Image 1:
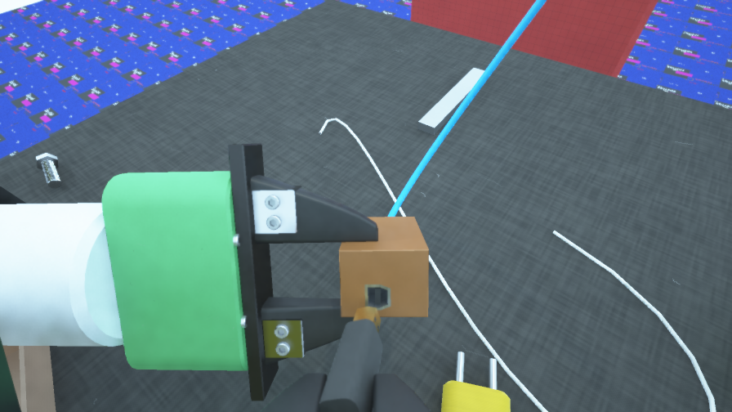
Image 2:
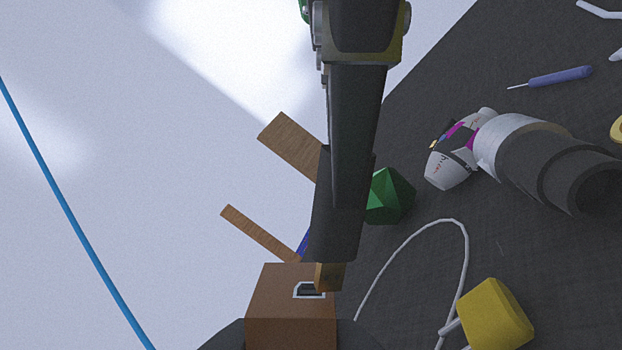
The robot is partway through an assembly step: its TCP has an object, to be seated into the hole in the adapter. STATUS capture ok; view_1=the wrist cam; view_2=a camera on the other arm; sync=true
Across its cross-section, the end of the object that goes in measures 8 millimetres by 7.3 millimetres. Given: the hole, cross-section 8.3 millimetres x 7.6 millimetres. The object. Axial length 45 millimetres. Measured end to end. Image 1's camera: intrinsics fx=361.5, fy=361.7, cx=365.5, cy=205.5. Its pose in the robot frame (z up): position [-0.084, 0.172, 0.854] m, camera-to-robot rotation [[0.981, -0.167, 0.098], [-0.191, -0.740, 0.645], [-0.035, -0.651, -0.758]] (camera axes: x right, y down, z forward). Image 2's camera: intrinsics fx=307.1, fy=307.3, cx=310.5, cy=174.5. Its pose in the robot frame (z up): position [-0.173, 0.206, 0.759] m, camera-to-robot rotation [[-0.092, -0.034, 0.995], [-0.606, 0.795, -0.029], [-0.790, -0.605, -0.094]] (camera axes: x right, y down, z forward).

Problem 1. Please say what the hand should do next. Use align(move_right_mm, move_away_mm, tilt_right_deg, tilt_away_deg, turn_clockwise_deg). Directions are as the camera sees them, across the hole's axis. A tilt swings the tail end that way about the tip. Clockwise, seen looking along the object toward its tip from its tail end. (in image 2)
align(-5.4, 3.2, -8, 8, 17)
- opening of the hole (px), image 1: (377, 297)
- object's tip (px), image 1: (369, 315)
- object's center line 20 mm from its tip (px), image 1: (360, 352)
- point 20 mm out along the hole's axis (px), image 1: (377, 323)
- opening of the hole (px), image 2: (309, 289)
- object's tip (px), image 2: (325, 284)
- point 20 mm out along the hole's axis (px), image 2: (308, 233)
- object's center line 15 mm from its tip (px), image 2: (332, 244)
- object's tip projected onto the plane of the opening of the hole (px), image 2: (325, 295)
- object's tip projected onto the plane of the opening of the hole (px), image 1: (369, 310)
